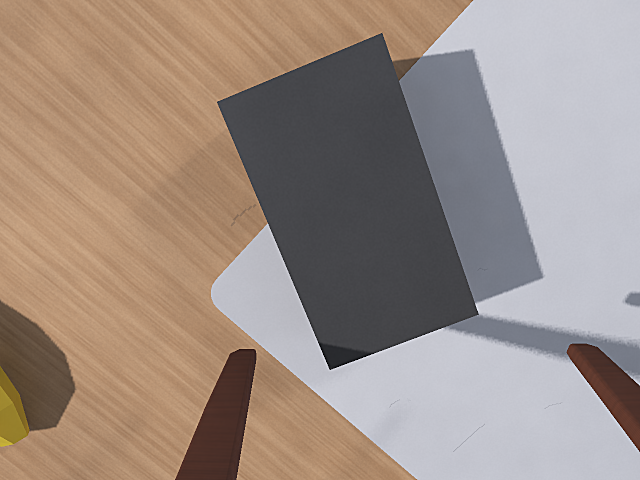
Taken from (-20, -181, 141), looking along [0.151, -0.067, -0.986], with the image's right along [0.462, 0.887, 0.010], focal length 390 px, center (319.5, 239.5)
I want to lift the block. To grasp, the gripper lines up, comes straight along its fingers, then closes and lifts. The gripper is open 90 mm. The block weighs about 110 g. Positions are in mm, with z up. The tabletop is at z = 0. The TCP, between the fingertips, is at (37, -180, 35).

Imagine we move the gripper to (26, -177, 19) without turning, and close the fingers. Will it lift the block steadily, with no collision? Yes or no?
Yes

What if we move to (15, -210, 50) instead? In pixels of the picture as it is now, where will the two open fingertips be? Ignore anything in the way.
(96, 360) and (458, 354)
